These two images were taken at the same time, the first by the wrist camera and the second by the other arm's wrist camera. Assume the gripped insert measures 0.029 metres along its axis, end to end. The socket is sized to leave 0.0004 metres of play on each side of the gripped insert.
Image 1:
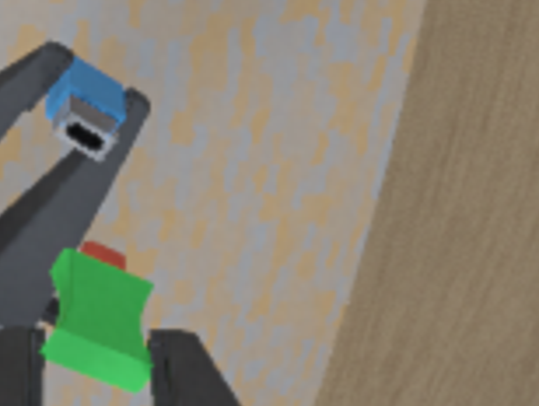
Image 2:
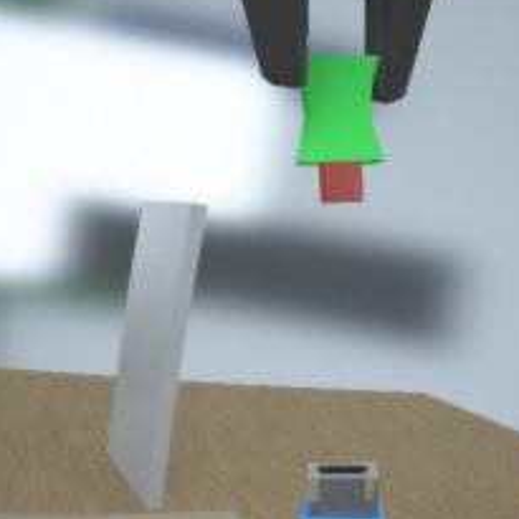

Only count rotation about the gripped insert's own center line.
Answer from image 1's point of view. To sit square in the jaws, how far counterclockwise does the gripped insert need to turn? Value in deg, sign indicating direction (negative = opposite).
24
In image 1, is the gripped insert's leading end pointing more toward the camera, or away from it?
away
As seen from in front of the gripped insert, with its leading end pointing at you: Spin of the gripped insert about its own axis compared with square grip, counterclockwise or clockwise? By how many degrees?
24° counterclockwise
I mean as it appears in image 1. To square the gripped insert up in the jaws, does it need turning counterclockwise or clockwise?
counterclockwise
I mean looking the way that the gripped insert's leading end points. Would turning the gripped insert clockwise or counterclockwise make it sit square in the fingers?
counterclockwise
